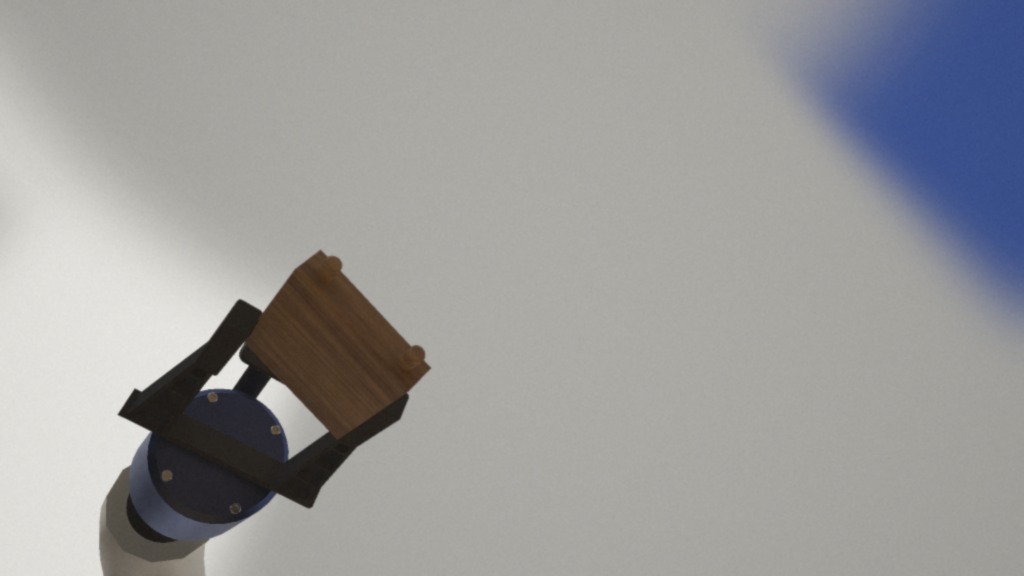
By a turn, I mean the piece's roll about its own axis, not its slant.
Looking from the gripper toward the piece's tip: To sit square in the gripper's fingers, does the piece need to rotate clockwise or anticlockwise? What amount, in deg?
clockwise, 19.4 deg
